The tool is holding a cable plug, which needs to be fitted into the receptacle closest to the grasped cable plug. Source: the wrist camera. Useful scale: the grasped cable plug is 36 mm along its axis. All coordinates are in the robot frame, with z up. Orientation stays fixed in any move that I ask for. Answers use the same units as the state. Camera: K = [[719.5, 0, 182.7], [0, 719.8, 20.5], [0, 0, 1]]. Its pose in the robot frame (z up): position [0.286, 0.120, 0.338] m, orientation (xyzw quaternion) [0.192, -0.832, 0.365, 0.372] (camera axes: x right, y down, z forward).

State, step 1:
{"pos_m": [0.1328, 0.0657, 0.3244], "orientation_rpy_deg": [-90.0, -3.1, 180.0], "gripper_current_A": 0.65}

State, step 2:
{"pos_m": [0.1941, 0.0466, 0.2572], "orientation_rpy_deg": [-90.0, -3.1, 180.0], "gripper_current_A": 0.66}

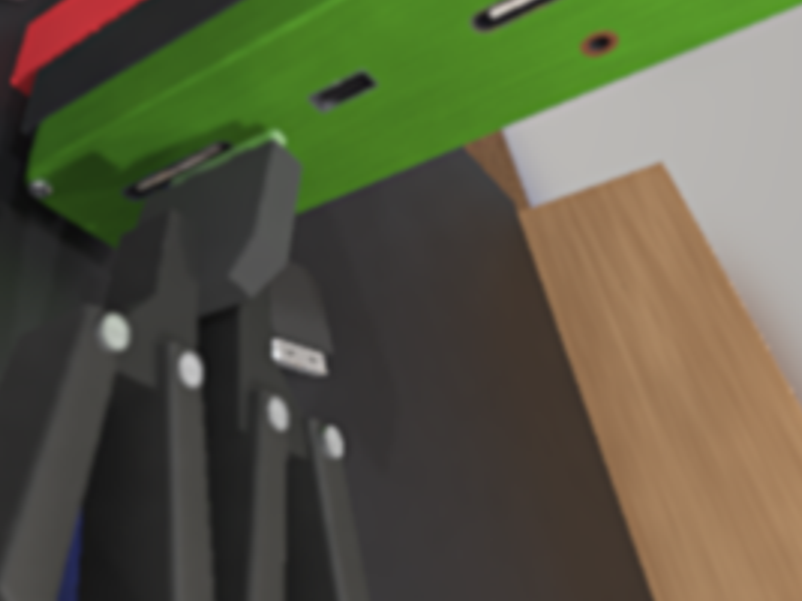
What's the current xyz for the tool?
[0.1941, 0.0466, 0.2572]

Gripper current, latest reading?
0.66 A

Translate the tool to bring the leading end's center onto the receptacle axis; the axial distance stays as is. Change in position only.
[-0.0006, 0.0000, -0.0147]
